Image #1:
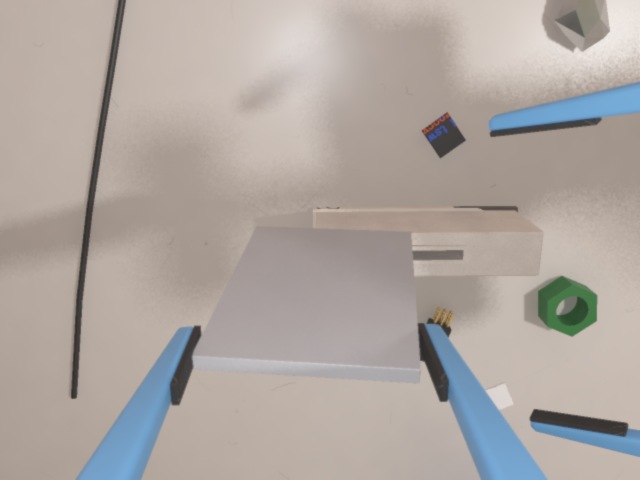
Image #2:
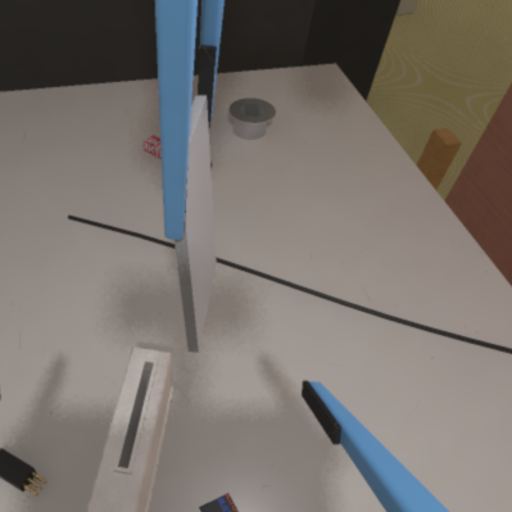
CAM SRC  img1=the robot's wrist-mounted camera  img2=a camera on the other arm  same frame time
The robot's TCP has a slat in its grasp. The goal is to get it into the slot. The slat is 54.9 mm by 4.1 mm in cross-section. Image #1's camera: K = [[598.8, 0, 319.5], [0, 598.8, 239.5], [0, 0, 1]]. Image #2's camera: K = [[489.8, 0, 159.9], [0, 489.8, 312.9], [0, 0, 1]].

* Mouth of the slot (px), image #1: (401, 255)
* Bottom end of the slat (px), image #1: (332, 233)
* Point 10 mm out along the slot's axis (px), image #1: (404, 263)
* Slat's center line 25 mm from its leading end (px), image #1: (325, 266)
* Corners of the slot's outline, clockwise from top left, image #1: (338, 251), (463, 250), (463, 259), (338, 261)
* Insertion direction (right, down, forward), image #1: [-0.02, -0.29, 0.96]
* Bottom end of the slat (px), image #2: (203, 304)
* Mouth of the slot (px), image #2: (137, 411)
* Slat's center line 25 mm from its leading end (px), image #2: (199, 258)
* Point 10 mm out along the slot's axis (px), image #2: (136, 401)
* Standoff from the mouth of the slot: 46 mm
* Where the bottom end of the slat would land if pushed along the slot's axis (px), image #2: (197, 362)
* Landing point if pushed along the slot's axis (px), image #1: (328, 203)

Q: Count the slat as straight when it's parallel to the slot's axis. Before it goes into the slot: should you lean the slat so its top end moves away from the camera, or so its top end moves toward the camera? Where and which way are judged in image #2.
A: toward

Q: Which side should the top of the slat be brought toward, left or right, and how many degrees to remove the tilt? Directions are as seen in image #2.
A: Right, 7°

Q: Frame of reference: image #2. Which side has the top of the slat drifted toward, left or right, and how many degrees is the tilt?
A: Left, 7°

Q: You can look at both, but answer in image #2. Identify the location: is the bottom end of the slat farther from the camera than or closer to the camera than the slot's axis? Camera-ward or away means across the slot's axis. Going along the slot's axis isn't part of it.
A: Farther

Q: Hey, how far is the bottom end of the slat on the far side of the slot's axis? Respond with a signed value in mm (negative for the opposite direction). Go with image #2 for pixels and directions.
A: 27

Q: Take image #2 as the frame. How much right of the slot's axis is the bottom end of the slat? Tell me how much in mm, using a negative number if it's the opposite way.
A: 29

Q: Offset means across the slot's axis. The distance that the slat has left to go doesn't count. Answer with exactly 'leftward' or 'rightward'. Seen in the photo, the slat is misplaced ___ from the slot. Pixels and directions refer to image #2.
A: rightward

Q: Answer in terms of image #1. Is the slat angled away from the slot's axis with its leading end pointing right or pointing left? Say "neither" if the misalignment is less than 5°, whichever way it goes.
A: Right

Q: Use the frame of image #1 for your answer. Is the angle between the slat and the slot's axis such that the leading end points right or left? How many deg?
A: 10° right
